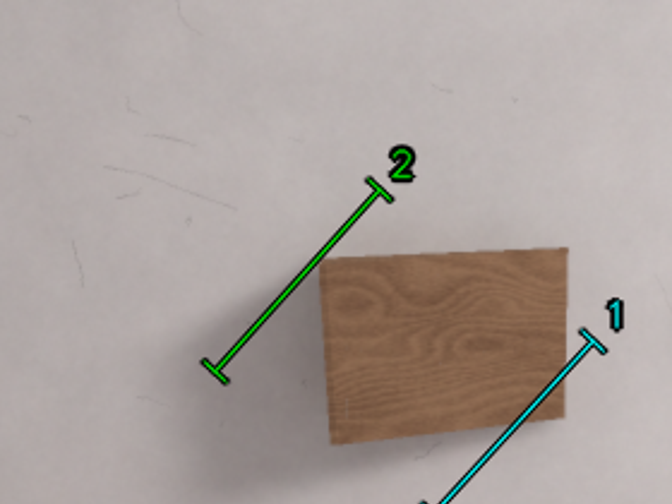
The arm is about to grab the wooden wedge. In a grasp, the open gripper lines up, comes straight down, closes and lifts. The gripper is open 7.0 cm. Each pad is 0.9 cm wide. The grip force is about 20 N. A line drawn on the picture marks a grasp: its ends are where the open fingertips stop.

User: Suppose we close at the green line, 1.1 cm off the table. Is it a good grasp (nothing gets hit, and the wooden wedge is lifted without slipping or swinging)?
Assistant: No
